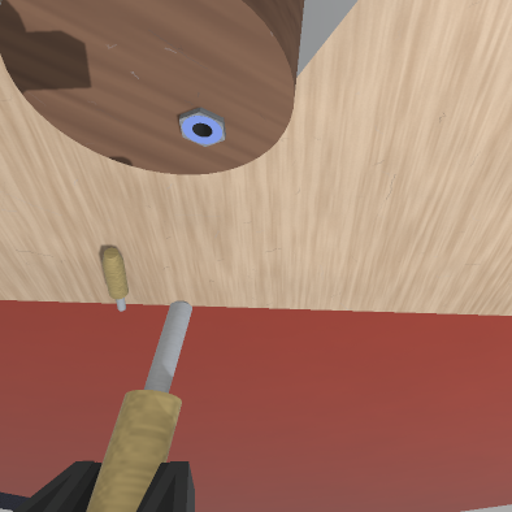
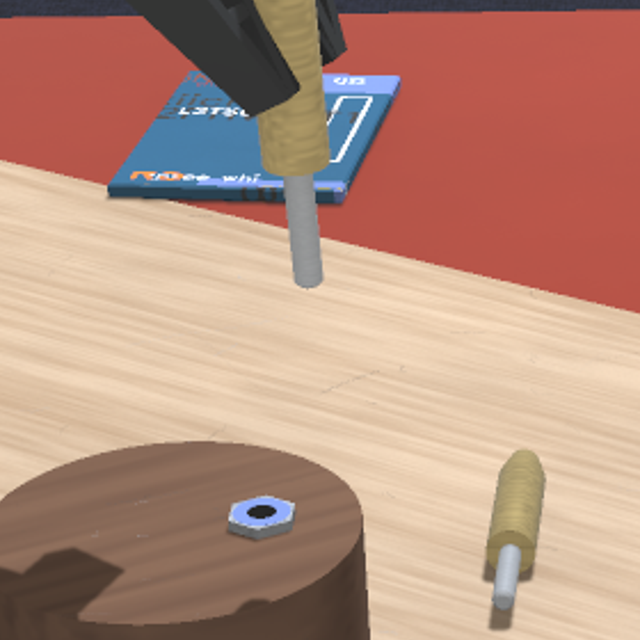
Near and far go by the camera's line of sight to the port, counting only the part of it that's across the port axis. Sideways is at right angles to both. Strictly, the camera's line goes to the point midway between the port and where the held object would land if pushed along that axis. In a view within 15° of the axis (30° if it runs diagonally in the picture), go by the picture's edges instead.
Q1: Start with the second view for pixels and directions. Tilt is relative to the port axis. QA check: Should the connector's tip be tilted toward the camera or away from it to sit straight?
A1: The tip should be tilted 3° toward the camera.

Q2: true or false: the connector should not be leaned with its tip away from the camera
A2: true

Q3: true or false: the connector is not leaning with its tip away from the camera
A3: false

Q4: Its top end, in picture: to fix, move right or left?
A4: right

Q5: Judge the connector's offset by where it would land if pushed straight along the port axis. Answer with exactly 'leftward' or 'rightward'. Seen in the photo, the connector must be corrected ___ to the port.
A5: leftward

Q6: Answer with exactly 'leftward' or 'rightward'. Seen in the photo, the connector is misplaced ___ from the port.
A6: rightward

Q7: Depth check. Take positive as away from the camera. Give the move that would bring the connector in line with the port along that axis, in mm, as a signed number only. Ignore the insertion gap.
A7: +5
